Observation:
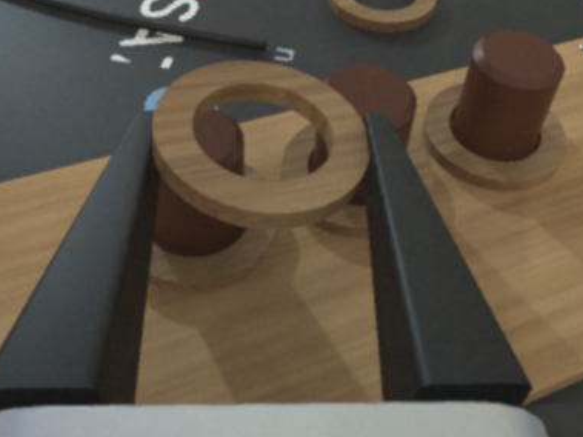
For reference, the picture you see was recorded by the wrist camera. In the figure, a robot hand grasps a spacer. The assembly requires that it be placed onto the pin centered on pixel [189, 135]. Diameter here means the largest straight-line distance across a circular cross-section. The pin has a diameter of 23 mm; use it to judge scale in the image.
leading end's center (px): [260, 146]
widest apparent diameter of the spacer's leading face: 214 px
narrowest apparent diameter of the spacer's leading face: 148 px
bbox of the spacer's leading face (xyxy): [152, 78, 363, 230]
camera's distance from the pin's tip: 14.9 cm
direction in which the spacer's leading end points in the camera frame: [-0.20, 0.72, 0.67]
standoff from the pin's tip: 14 mm
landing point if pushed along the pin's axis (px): [259, 194]
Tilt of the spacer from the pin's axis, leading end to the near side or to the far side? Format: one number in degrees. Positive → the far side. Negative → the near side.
-1
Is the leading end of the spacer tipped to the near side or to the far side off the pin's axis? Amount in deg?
1° to the near side
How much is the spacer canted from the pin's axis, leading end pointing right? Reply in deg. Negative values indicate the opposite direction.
-9
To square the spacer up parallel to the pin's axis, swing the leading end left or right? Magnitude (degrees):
9° right
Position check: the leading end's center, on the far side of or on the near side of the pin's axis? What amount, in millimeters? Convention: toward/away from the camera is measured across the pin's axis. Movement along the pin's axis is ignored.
17 mm to the near side
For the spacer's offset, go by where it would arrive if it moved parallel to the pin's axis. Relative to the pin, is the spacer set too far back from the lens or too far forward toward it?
Too far forward toward the lens, 17 mm.
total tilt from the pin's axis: 9°
